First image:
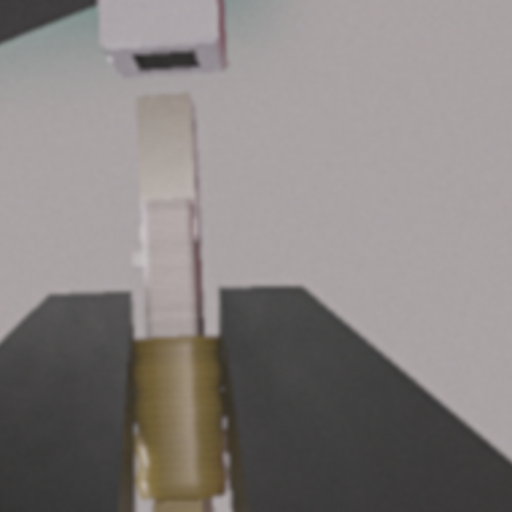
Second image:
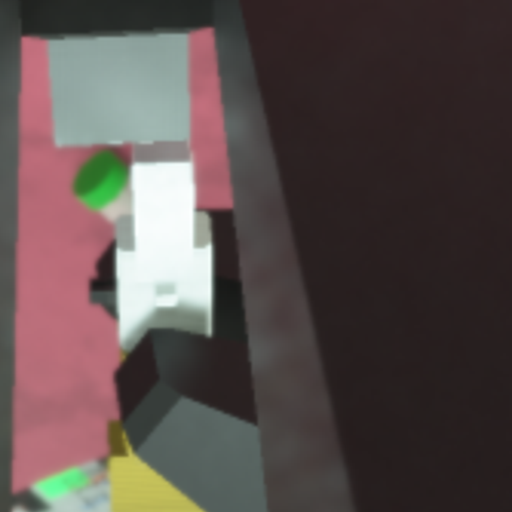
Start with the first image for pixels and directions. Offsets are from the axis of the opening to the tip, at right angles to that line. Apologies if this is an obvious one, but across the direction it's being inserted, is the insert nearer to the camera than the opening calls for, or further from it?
nearer
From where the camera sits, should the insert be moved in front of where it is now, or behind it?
behind
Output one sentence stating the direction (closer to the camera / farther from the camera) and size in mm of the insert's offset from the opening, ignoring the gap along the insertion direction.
The insert is 2.8 mm closer to the camera.
